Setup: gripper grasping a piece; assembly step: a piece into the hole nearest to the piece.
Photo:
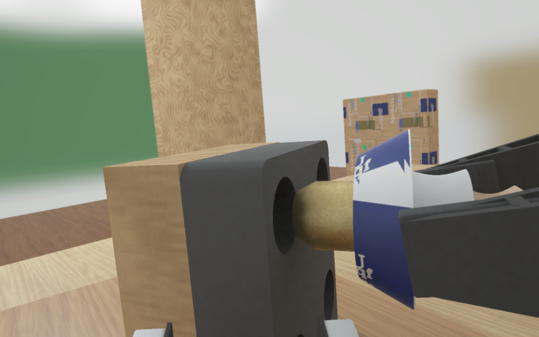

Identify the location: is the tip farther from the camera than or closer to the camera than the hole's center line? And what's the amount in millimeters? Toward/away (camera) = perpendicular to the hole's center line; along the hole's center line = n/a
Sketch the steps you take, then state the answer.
Tip at (299,214), hole at (286,214)
Gap along the axis ≈ 2.9 mm
Pushed straight in, it lands at (291,214)
Its miss has a component of 5.2 px farther from the camera
Scale that way ≈ 0.9 px/mm
Offset = 5.2 / 0.9 = 5.8 mm
Final answer: 5.8 mm farther
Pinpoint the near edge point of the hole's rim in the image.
(272,214)
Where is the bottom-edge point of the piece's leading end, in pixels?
(299,239)
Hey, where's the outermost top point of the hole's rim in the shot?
(286,176)
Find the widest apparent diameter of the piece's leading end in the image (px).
49
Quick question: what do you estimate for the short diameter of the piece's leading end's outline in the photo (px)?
14
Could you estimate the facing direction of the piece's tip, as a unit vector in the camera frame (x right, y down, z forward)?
[-0.93, 0.03, 0.36]
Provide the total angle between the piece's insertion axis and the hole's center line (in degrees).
0
